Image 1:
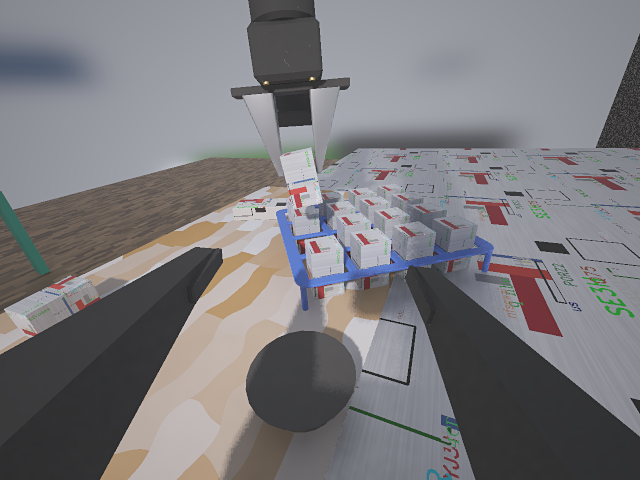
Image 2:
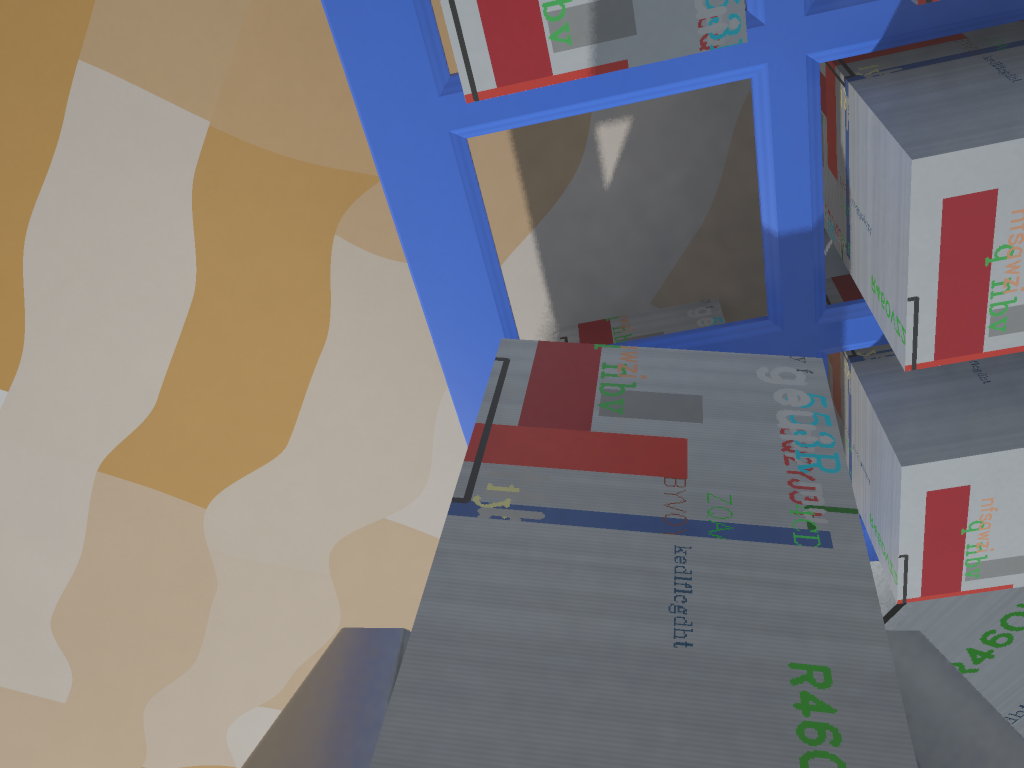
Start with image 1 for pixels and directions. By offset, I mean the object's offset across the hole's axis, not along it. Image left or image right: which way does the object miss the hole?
Image left

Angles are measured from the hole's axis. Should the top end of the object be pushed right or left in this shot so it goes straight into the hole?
Right.

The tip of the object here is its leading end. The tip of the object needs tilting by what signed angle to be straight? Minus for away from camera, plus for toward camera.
-4°

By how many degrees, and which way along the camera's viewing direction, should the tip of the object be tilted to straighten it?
4° away from the camera

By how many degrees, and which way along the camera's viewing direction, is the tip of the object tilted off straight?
4° toward the camera

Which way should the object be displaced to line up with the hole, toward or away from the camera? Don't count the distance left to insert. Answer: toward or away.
away
